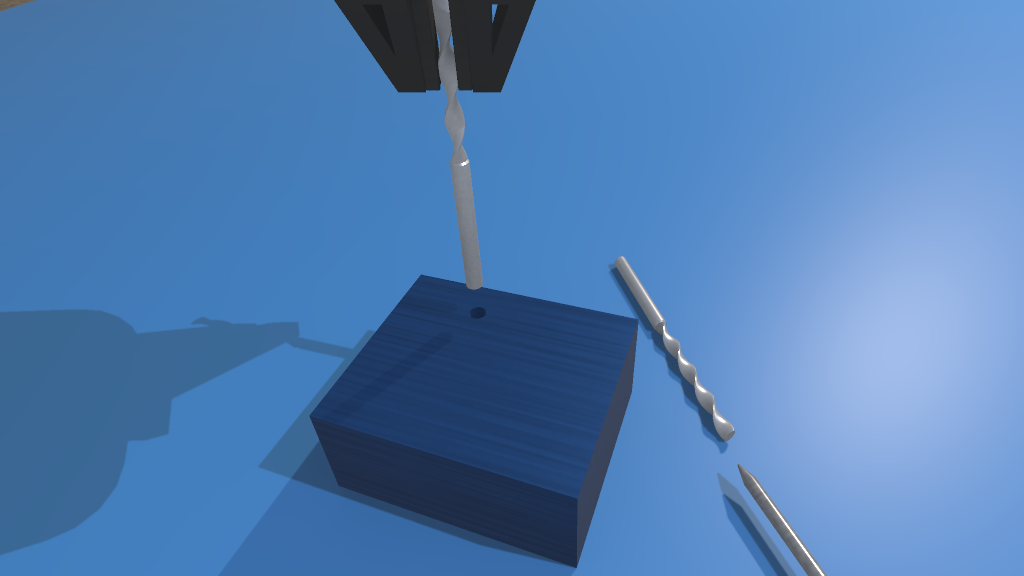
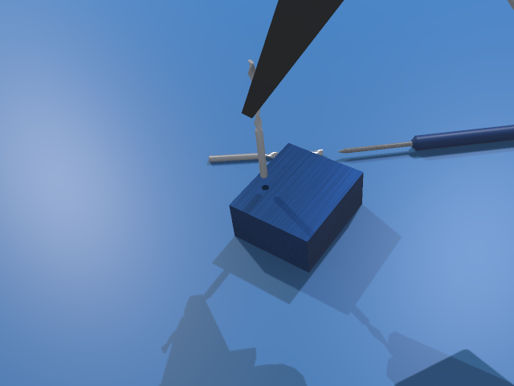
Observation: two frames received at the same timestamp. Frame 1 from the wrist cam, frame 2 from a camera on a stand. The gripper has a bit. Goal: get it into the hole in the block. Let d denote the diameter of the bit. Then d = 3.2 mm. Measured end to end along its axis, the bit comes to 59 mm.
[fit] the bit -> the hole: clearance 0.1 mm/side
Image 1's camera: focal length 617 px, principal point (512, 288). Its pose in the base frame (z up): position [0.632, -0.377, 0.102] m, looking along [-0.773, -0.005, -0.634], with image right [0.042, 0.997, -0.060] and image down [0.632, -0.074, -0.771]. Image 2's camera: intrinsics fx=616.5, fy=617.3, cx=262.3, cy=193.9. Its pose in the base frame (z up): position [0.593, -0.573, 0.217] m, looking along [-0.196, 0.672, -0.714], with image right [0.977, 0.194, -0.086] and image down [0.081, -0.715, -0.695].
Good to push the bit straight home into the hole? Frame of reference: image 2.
Yes. It's lined up and straight, so push it straight in.
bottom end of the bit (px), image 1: (474, 285)
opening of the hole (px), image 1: (477, 312)
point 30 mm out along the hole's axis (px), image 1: (460, 179)
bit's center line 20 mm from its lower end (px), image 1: (463, 195)
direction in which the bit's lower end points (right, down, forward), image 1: [0.06, 0.77, 0.64]
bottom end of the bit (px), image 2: (264, 176)
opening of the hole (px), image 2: (265, 187)
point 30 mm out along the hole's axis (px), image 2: (259, 136)
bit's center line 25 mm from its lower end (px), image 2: (259, 132)
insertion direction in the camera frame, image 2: [0.09, 0.69, 0.71]
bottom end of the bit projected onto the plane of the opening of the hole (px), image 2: (265, 187)
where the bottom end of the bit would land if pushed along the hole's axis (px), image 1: (478, 312)
